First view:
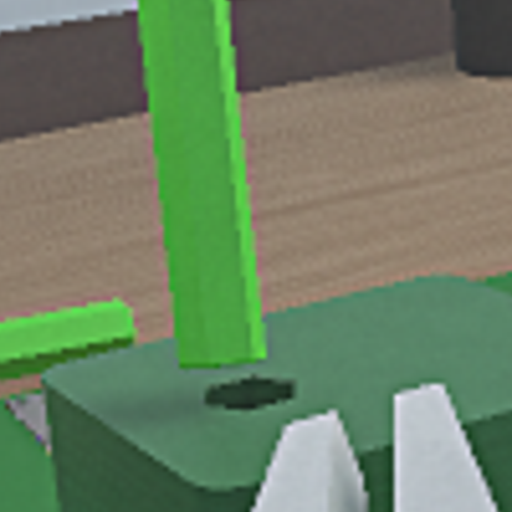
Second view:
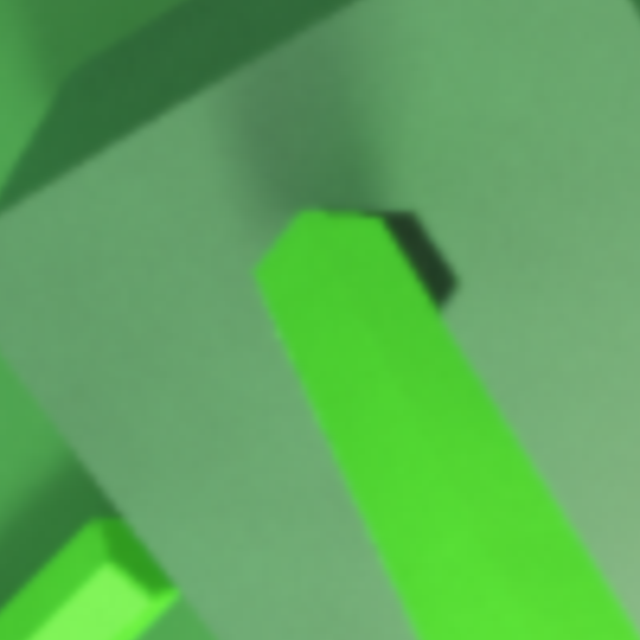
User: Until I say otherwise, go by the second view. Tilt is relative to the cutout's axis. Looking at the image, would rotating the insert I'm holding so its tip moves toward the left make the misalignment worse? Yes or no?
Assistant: Yes

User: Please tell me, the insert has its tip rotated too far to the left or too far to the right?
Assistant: Too far to the left.

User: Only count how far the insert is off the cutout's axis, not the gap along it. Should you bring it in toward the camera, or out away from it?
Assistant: Out away from it

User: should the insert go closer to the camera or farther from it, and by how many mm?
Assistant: farther from the camera, 2.3 mm

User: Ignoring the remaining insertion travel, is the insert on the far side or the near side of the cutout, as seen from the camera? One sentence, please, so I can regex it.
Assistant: It is on the near side.

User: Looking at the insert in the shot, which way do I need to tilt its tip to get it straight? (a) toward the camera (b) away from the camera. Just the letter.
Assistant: a

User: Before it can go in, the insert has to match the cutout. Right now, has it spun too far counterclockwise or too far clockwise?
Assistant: clockwise

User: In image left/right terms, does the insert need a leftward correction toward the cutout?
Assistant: No

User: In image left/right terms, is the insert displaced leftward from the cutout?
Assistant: Yes
